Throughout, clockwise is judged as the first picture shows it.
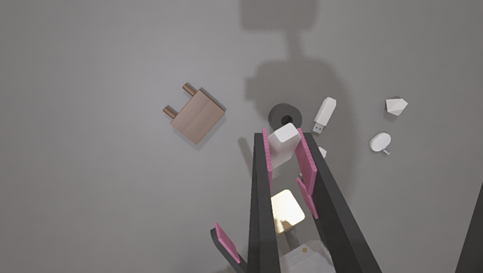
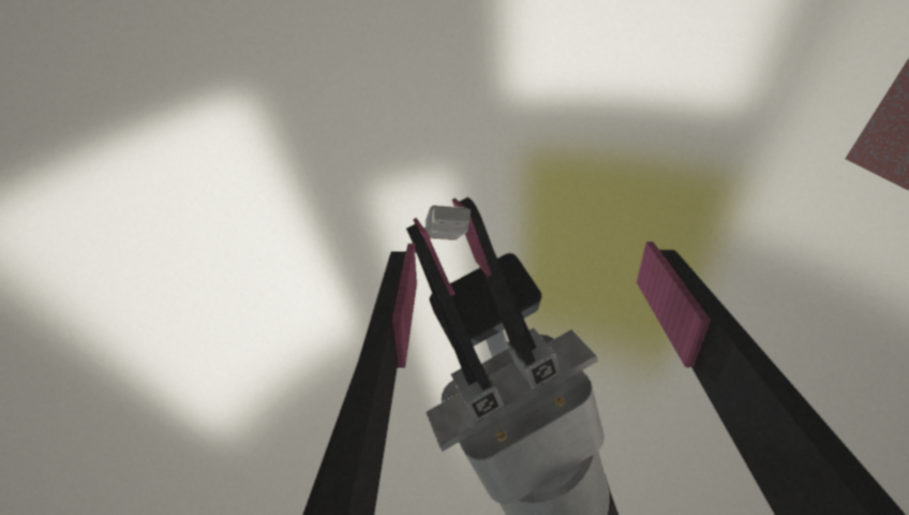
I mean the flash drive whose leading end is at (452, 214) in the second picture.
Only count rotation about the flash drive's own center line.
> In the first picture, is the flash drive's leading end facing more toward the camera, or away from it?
Away
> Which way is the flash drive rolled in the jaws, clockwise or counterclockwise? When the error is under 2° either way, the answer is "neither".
Counterclockwise
